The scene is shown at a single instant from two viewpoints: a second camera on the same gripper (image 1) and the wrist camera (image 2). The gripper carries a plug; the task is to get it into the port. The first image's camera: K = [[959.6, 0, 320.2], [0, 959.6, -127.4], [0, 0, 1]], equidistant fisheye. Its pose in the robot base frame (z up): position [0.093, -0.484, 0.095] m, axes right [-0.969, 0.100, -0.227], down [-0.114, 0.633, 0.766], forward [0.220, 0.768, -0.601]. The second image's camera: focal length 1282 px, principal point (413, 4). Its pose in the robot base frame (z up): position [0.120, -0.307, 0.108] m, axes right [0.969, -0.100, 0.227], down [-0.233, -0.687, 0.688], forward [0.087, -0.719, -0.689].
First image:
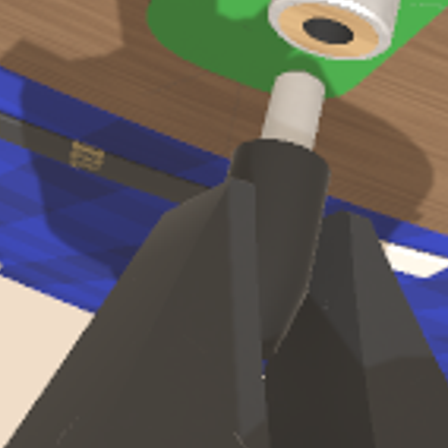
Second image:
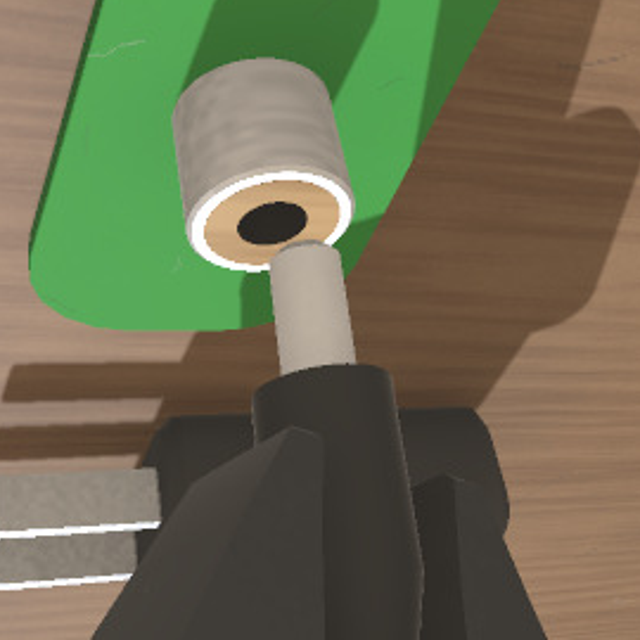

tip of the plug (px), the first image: (301, 81)
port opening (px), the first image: (328, 31)
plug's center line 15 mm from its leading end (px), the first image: (273, 199)
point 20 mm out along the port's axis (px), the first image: (283, 200)
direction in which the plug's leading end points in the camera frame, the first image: [0.17, -0.66, 0.73]
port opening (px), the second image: (272, 223)
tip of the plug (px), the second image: (303, 250)
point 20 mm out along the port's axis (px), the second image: (315, 452)
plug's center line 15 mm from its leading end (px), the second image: (329, 445)
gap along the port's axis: 5.2 mm
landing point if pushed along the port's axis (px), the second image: (292, 197)
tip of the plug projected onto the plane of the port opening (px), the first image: (312, 40)

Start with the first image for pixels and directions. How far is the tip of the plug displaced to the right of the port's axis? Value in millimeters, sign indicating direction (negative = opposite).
-1.4

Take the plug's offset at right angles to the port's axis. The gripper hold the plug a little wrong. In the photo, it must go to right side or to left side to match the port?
Right side

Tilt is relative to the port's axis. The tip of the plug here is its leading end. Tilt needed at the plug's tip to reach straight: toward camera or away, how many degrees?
Toward, 10°

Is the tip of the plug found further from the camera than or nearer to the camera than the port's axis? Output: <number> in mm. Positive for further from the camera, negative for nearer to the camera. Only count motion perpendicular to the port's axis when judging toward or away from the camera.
3.2

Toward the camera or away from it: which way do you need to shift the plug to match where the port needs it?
Toward

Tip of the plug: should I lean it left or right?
Right.

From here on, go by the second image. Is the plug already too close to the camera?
Yes

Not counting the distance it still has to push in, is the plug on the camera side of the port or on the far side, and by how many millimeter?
On the camera side, 2.9 mm.
